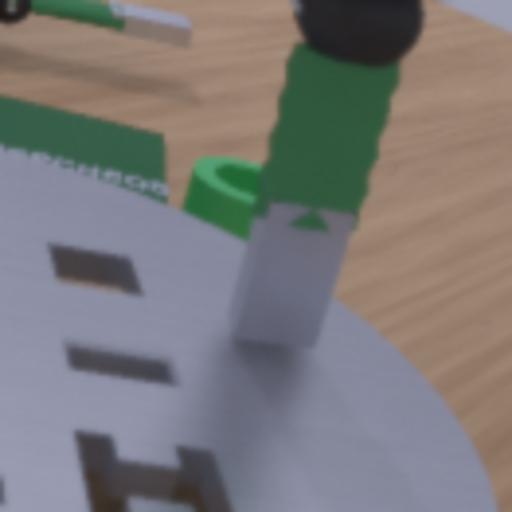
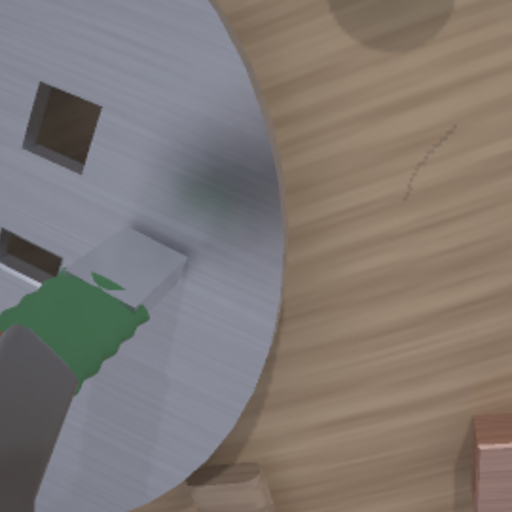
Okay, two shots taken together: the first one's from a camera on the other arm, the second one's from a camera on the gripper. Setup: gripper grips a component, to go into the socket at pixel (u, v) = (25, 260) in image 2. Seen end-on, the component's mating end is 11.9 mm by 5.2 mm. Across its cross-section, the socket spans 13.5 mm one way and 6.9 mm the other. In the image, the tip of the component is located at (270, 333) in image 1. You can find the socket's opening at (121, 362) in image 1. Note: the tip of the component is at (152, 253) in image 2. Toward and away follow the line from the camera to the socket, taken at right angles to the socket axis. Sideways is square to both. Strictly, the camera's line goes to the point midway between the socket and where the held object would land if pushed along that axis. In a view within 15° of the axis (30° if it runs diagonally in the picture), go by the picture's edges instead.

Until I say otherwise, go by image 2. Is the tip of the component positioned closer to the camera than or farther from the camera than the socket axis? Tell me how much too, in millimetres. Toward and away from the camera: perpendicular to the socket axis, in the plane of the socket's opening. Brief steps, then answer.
Image 2: leading end at (152, 253), socket at (25, 260)
Image 1: leading end at (270, 333), socket at (121, 362)
Let g be the gap along the axis, d the offset away from image 2's camera, and s the offset downward in image 2
s ≈ 12.5 mm
In image 2 it looks -18.6 mm out along the axis: 0.6 g + 0.8 d - 0.07 s = -18.6
In image 1 it looks 9.5 mm out along the axis: 0.89 g - 0.43 d - 0.13 s = 9.5
Solving: g = 1.3 mm, d = -23.1 mm
Answer: 23.1 mm closer
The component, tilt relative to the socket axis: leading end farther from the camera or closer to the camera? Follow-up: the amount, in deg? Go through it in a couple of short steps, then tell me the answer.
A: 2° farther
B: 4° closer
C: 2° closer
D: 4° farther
If it were straight, the component would be seen about 28° from end-on
It's seen about 32° from end-on
Its tail end leans 32 - 28 = 4° farther from the camera, so its leading end points closer to the camera
Answer: B
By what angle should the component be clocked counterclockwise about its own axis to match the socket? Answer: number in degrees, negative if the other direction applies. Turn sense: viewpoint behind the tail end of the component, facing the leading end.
1
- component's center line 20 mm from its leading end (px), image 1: (308, 202)
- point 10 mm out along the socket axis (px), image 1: (142, 291)
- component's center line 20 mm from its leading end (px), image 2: (96, 301)
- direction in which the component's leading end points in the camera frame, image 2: [0.29, -0.31, 0.91]
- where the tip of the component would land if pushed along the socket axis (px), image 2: (155, 251)
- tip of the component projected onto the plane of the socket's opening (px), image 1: (267, 341)
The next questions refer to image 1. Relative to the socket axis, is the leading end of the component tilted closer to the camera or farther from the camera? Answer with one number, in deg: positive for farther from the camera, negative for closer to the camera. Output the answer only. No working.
4
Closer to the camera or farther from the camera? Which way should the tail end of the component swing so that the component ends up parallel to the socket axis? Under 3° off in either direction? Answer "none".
farther
